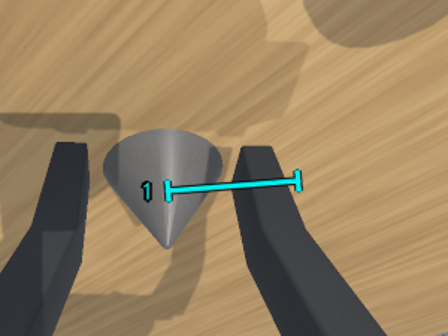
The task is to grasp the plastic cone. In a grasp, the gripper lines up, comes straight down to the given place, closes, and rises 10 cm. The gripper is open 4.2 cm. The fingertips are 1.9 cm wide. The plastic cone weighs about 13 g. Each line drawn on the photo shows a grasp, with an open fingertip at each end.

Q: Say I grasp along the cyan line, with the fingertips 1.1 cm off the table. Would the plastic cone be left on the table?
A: Yes.
